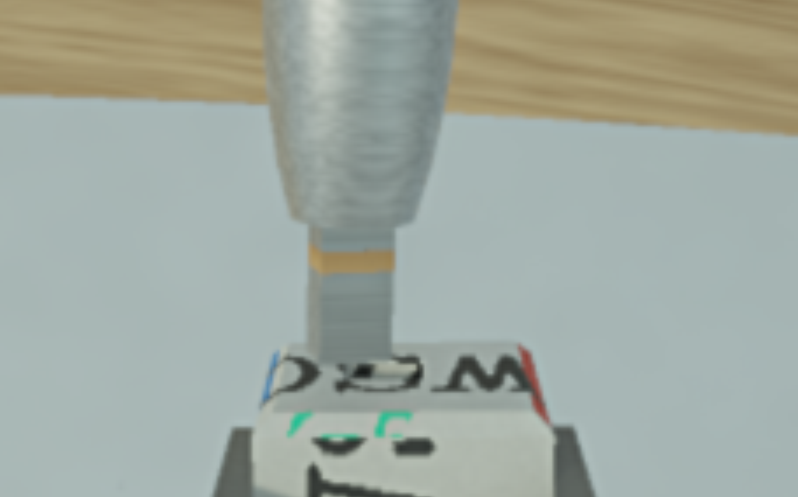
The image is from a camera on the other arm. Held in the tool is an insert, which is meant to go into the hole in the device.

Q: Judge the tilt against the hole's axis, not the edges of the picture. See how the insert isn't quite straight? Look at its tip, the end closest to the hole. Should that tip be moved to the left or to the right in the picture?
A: Right

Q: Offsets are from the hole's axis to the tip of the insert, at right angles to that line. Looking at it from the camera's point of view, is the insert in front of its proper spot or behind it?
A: front

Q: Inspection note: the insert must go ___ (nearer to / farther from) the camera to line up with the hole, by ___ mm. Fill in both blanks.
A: Farther from, 8.1 mm

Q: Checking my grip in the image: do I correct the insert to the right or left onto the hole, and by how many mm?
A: Right, 2.7 mm

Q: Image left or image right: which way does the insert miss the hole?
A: Image left

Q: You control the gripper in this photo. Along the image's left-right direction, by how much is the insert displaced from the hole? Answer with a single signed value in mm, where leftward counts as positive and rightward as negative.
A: +2.7 mm
